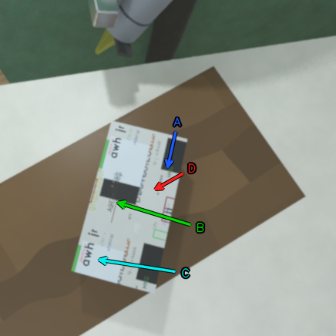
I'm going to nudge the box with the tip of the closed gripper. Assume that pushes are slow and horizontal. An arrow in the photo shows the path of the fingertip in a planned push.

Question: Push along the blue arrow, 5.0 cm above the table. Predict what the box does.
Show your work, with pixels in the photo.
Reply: The push goes from (175, 132) to (167, 166).
In the photo, it goes mostly down.
The center of mass is at (128, 204).
The push's line passes right of the center of mass.
Pushing down, right of the center of mass, turns it clockwise.
Answer: It slides, and turns clockwise by about 10° (seen from above).
